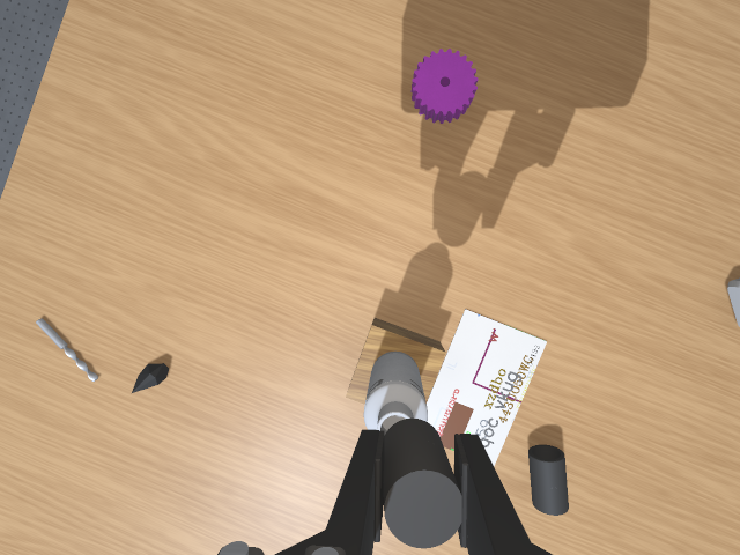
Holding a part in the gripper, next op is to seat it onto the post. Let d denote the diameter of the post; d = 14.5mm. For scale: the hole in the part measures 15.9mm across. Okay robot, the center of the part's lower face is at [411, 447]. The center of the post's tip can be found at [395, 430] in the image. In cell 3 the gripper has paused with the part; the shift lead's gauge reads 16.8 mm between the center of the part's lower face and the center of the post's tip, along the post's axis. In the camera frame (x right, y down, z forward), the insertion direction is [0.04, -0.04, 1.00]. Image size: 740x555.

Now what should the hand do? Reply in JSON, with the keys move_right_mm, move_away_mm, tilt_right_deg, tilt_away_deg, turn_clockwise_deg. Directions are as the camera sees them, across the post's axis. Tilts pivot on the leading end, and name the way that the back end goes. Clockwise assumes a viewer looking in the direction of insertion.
{"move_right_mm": -5.3, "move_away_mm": 1.8, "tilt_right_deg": -3, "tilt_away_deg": 0, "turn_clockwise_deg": 0}
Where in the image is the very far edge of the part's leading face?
[413, 476]
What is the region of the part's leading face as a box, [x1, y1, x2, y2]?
[381, 417, 441, 477]
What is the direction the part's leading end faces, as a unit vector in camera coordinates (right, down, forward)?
[-0.02, -0.03, 1.00]
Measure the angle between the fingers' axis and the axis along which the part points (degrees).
5.0
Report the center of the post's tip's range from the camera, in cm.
15.7 cm
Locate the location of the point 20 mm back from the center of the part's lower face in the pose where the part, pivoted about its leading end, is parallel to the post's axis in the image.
[415, 482]
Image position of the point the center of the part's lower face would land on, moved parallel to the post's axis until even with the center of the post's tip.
[409, 425]
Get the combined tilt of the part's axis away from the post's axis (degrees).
3.0
